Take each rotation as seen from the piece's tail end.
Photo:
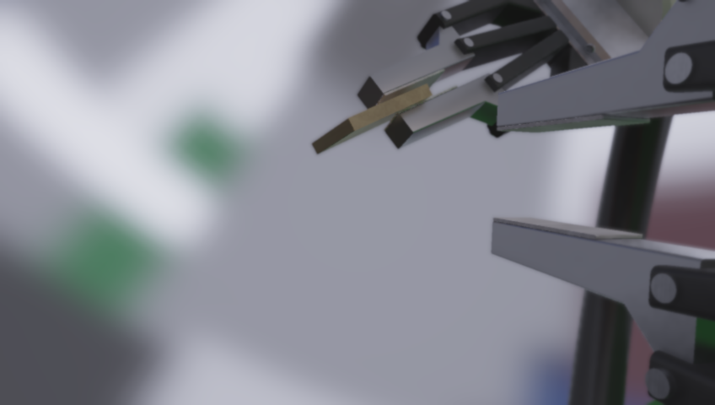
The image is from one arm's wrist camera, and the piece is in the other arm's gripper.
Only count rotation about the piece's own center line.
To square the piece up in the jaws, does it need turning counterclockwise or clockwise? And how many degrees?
clockwise, 14.3 deg
